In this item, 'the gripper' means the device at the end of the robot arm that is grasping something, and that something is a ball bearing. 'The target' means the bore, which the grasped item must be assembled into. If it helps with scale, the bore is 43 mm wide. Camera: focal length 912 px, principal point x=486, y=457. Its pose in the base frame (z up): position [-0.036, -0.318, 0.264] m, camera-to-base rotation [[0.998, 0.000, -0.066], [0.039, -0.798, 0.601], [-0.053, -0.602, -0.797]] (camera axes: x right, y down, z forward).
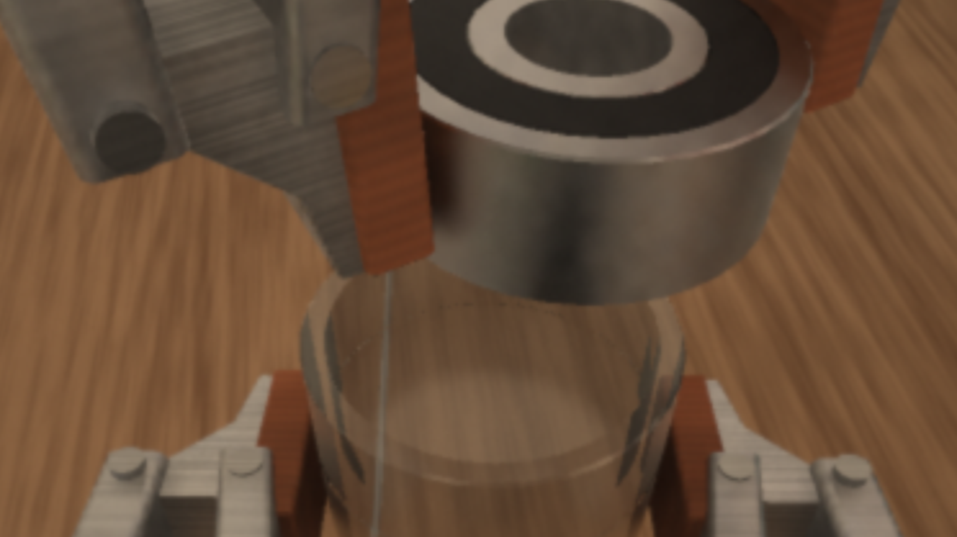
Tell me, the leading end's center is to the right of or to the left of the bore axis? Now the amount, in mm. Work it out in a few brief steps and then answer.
Leading end at x=571, y=174, bore at x=492, y=331
Gap along the axis ≈ 24.0 mm
Pushed straight in, it lands at x=554, y=336
Its miss has a component of 61.6 px right
Scale that way ≈ 7.81 px/mm
Offset = 61.6 / 7.81 = 7.9 mm
=> 7.9 mm right

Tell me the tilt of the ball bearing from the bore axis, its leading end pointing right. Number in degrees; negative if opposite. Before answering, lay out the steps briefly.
Leading end at x=571, y=174
10 mm back along its center line: x=582, y=86
If it were straight, that would be at x=580, y=87
The difference has a component of 1.2 px right
At about 10.15 px/mm, that's 1.2 / 10.15 = 0.1 mm
Its rear end leans asin(0.1 / 10) = 1° that way, so its leading end points left
=> -1

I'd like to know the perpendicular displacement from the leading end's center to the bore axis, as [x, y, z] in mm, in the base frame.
[-7.9, 0.5, 0.5]

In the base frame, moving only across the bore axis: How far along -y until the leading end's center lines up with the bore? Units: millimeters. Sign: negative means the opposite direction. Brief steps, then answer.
Move right ≈ -7.9 mm, along [1.00, -0.03, -0.07]
Move to the far side ≈ 0.2 mm, along [0.03, 1.00, -0.03]
y: -7.9 × -0.03 + 0.2 × 1.0 = 0.4 mm
=> -0.4

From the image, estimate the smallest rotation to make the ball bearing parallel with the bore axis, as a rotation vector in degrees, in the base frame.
[1, -1, 0]

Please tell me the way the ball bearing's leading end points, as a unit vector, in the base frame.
[-0.08, -0.04, -1.00]
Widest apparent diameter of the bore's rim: 336 px
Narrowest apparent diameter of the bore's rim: 235 px
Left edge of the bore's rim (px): x=327, y=320
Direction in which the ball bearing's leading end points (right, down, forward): [-0.03, 0.63, 0.77]
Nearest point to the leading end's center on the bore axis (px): x=498, y=169
